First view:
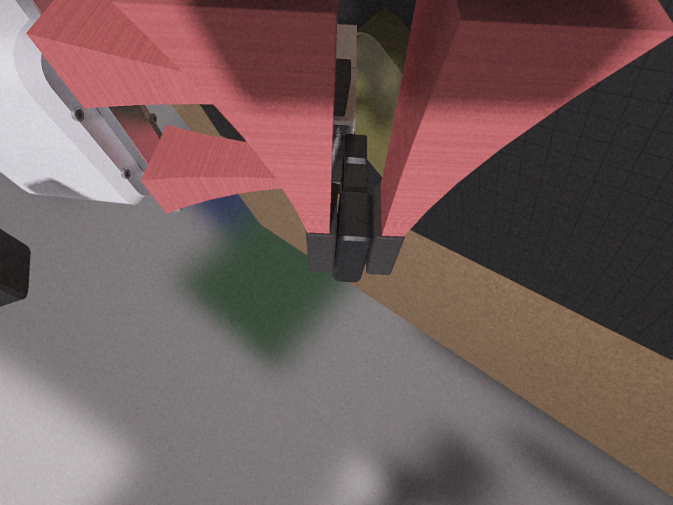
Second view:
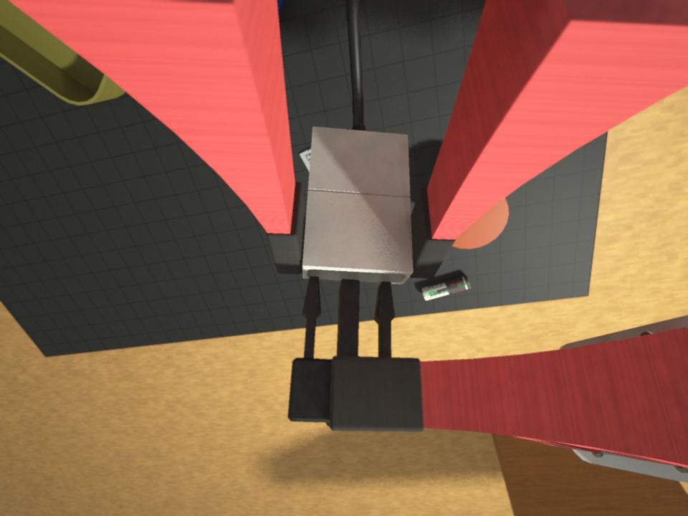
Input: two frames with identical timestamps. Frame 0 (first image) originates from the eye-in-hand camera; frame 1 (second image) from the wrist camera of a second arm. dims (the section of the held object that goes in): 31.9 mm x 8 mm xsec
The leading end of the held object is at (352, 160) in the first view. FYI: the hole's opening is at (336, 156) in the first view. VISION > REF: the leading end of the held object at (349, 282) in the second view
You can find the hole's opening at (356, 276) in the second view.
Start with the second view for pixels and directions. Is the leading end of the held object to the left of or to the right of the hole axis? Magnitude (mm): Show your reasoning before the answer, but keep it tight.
Leading end at (349, 282), hole at (356, 276)
Gap along the axis ≈ 0.3 mm
Pushed straight in, it lands at (349, 281)
Its miss has a component of 6.5 px to the left
Scale that way ≈ 2.85 px/mm
Offset = 6.5 / 2.85 = 2.3 mm
Answer: 2.3 mm left
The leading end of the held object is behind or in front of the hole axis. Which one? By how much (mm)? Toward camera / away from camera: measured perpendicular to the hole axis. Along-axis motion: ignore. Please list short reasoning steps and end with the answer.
The second view: leading end at (349, 282), hole at (356, 276)
The first view: leading end at (352, 160), hole at (336, 156)
Let g be the gap along the axis, d the offset away from the second view's camera, and s the offset to the right in the second view
s ≈ -2.3 mm
In the second view it looks 2.3 mm out along the axis: 0.95 g + 0.32 d = 2.3
In the first view it looks 6.5 mm across the axis (right is positive): 1.0 d - 0.1 s = 6.5
Solving: g = 0.3 mm, d = 6.3 mm
Answer: 6.3 mm behind
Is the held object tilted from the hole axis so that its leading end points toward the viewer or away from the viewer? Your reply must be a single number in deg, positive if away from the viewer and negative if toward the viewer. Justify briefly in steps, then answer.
If it were straight, the held object would be seen about 72° from end-on
It's seen about 72° from end-on
Its rear end leans 72 - 72 = 0°
Answer: 0
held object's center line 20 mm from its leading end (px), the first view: (351, 201)
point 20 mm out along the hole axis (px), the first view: (334, 197)
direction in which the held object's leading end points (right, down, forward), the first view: [0.04, -0.89, 0.45]
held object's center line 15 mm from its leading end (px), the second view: (348, 323)
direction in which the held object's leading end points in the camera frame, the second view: [0.03, -0.93, 0.37]
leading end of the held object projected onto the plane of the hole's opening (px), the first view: (352, 159)
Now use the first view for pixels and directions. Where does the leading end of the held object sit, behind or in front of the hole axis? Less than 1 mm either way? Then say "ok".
behind
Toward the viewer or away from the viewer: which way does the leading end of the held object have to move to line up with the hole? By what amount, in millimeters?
1.8 mm toward
